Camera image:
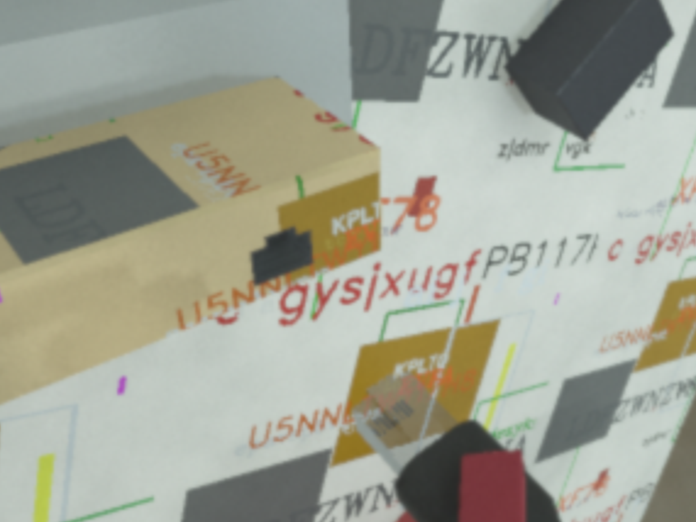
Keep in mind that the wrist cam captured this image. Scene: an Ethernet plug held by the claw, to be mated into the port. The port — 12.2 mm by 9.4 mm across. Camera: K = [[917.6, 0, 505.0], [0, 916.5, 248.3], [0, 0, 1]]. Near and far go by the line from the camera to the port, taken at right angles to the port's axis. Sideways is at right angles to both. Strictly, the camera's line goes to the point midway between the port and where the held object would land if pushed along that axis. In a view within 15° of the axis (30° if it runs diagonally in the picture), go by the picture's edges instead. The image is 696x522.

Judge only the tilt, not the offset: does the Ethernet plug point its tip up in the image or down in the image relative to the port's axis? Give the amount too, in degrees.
Up, 3°

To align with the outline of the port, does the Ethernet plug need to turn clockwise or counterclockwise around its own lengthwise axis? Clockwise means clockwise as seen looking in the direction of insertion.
Clockwise

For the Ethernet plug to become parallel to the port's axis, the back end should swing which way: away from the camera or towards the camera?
Towards

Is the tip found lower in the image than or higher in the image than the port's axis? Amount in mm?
Lower, 6.1 mm

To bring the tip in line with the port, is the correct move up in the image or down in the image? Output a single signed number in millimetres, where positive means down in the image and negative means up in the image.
-6.1
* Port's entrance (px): [282, 258]
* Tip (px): [381, 399]
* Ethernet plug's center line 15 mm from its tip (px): [436, 458]
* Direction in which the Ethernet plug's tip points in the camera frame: [-0.66, -0.57, 0.49]
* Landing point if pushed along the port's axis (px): [260, 280]
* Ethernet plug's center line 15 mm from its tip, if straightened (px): [435, 451]
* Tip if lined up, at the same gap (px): [406, 372]
